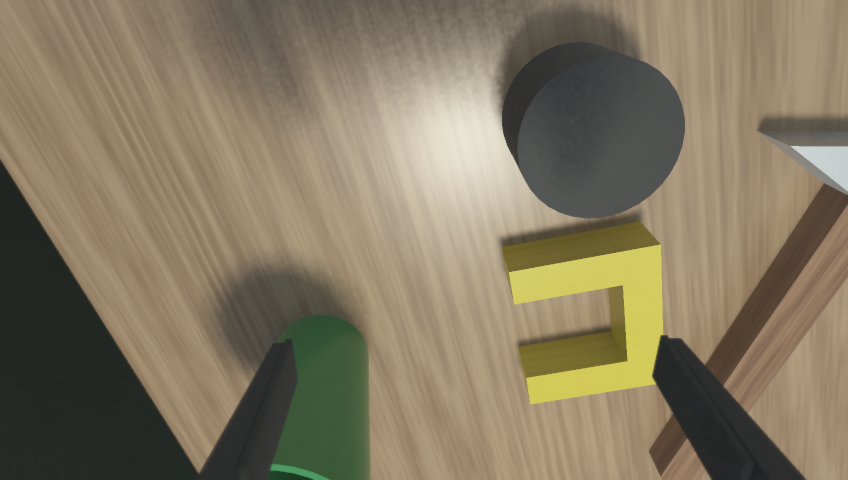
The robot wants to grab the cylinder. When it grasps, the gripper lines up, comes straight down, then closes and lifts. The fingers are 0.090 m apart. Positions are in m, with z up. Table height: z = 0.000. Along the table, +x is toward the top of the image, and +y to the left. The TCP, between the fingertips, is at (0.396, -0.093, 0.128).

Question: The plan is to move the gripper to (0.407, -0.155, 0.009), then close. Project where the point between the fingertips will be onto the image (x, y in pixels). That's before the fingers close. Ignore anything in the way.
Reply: (595, 166)

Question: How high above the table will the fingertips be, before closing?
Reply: 0.009 m

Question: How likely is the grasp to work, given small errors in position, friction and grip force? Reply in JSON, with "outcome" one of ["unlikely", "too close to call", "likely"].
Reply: {"outcome": "too close to call"}
